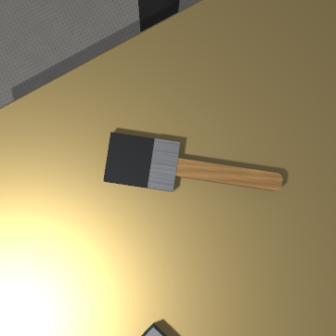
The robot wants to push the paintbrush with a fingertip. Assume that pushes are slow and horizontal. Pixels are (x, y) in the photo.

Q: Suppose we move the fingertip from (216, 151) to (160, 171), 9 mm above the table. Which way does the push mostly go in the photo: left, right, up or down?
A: left

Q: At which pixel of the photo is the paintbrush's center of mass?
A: (175, 167)

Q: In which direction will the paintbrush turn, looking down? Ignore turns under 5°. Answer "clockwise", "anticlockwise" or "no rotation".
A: no rotation
